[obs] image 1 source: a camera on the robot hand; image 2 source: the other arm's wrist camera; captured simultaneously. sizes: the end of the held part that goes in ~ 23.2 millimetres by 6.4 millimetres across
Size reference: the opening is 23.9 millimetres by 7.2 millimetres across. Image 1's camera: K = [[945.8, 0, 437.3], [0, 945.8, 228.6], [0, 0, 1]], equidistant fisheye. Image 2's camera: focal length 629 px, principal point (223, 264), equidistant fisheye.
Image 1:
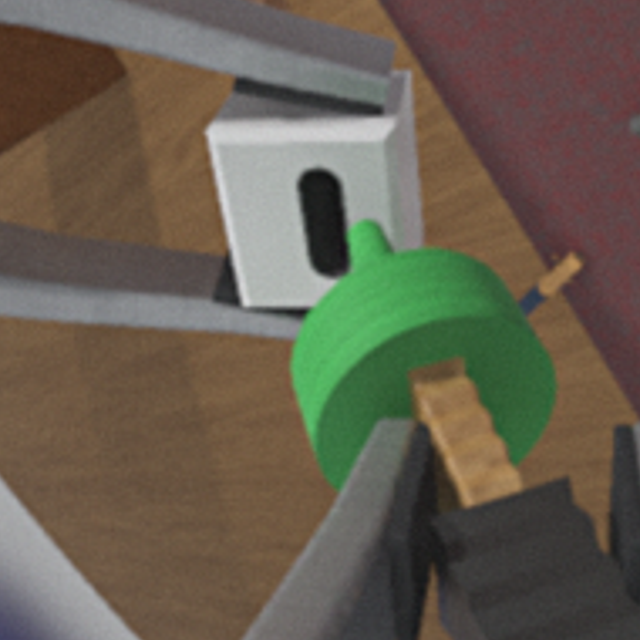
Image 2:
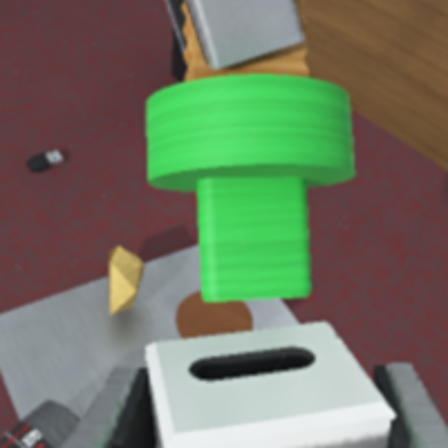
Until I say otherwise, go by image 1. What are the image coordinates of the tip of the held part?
(369, 267)
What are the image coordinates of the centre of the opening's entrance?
(325, 225)
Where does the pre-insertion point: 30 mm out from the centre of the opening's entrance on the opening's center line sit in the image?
(292, 321)
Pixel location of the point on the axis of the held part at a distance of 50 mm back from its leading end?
(458, 463)
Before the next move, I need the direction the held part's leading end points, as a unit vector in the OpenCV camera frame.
[-0.32, -0.55, 0.77]
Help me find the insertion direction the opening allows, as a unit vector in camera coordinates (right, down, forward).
[0.09, -0.55, 0.83]
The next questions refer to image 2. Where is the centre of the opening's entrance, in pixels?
(253, 363)
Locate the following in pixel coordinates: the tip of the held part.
(257, 298)
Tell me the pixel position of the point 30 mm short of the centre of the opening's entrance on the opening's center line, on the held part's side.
(251, 220)
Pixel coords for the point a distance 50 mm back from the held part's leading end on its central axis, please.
(246, 64)
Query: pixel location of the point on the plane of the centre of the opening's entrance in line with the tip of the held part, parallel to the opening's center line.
(257, 338)
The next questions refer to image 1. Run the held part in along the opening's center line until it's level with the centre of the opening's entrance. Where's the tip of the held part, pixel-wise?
(376, 239)
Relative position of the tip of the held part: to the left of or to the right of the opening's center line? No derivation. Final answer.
Right
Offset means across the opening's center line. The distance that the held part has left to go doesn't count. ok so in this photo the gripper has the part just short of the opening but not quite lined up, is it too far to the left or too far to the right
too far to the right
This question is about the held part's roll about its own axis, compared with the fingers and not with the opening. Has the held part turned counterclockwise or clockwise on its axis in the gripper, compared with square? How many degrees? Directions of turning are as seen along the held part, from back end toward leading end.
Clockwise, 0.8 degrees
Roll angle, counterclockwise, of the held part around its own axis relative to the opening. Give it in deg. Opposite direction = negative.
0.0
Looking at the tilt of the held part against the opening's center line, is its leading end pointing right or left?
Left
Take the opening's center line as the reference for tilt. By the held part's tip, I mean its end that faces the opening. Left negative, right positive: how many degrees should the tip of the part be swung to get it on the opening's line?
23.1°
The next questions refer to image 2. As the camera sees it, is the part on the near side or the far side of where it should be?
the far side
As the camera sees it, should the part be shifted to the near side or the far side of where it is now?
the near side
